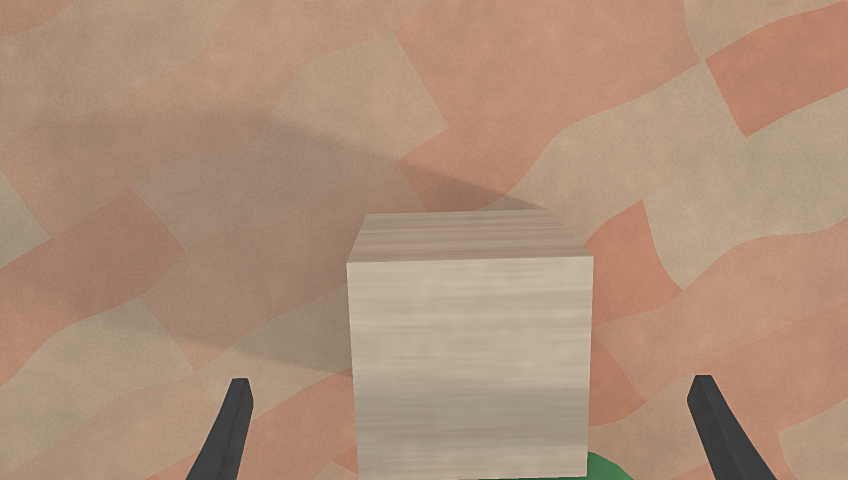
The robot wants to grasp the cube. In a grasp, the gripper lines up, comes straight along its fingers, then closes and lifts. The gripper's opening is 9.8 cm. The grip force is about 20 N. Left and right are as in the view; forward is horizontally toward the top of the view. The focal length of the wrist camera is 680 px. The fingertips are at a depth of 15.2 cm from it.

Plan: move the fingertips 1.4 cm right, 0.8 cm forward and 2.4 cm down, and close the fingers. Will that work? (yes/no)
yes
